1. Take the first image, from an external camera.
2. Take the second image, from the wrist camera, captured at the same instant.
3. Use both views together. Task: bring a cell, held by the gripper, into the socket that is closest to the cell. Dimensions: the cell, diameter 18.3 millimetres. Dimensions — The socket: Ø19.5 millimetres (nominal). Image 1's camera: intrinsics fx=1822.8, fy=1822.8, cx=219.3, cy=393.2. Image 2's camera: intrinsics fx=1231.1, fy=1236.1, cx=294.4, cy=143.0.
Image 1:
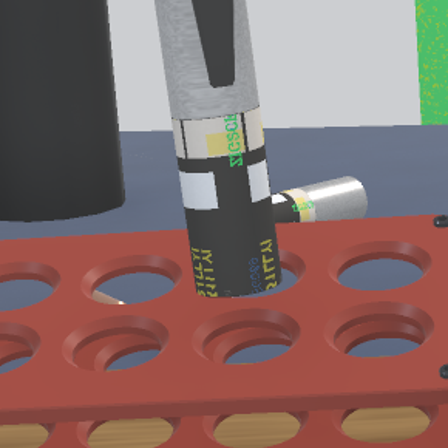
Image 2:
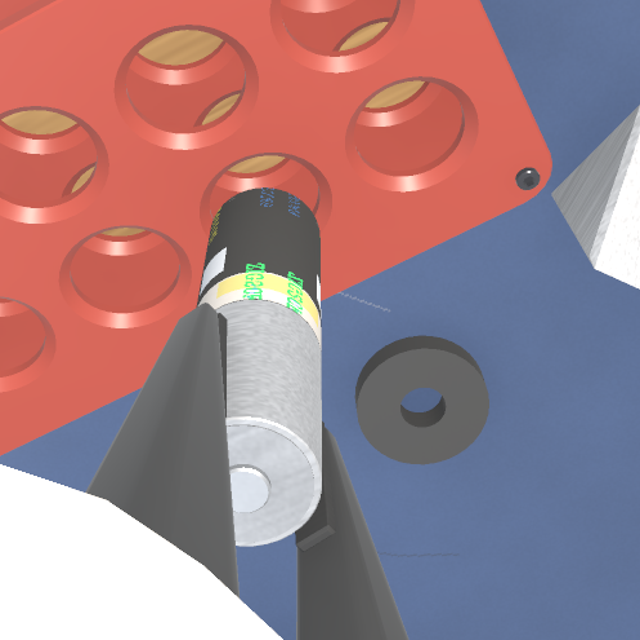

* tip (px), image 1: (239, 286)
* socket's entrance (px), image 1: (246, 335)
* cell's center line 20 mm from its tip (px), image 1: (226, 193)
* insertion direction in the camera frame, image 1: [0.11, 0.84, 0.53]
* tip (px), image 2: (265, 237)
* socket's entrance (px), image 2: (266, 208)
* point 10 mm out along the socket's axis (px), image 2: (274, 244)
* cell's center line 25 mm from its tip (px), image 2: (258, 313)
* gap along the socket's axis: 10.5 mm
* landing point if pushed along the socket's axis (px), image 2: (257, 199)
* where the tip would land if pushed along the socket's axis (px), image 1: (244, 330)
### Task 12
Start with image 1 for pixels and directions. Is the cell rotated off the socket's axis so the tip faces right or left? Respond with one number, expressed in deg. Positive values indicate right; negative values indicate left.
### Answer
+1
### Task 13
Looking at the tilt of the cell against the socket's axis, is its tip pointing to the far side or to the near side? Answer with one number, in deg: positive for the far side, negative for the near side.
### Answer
-15
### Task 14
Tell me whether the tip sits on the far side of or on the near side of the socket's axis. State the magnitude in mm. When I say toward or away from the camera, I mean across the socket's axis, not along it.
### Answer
2.5 mm to the far side
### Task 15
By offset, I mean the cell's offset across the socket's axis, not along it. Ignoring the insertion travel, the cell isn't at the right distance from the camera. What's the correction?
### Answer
Bring it closer to the camera.
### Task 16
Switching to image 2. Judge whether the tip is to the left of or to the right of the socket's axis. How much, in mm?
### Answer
1.2 mm left
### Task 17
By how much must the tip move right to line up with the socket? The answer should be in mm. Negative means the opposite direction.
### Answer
+1.2
